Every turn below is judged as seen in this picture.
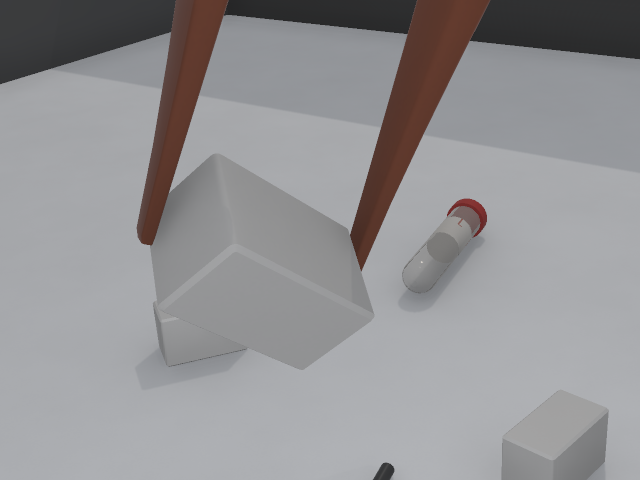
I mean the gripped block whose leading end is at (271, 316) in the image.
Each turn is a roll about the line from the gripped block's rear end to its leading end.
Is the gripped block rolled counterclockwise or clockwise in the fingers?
clockwise
